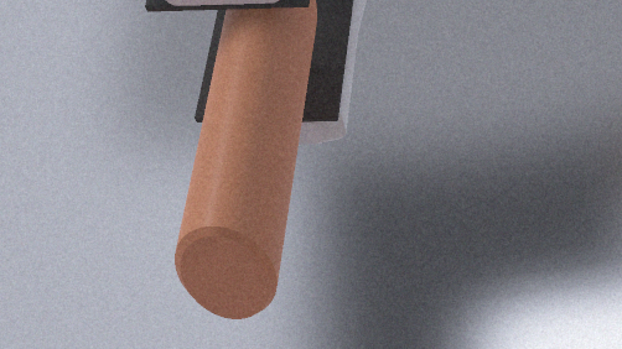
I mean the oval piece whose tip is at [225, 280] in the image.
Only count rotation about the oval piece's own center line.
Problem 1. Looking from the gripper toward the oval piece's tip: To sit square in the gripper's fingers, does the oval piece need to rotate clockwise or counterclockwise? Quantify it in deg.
clockwise, 9°

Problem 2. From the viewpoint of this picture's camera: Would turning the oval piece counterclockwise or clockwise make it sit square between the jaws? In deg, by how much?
counterclockwise, 9°
